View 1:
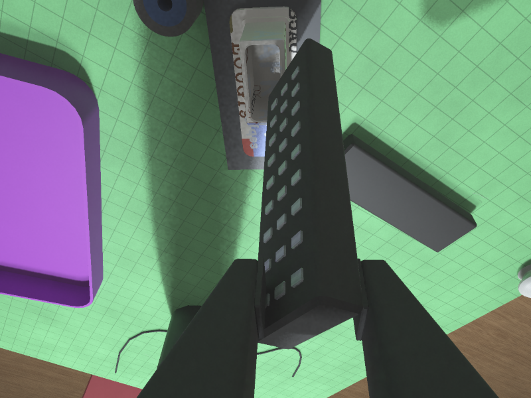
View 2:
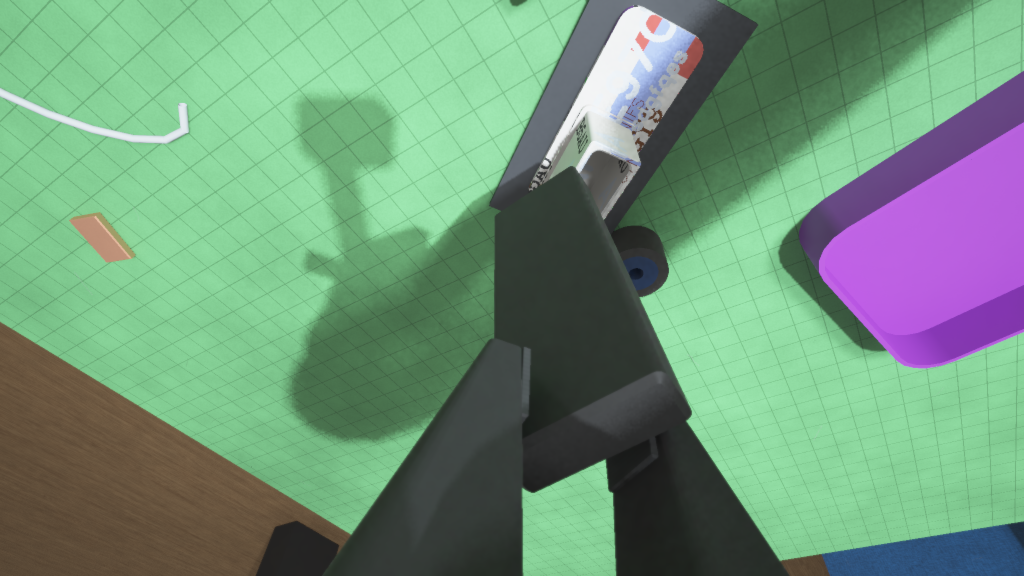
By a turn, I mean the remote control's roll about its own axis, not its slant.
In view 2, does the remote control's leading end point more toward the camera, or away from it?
Away
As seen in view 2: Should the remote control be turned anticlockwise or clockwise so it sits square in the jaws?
Anticlockwise
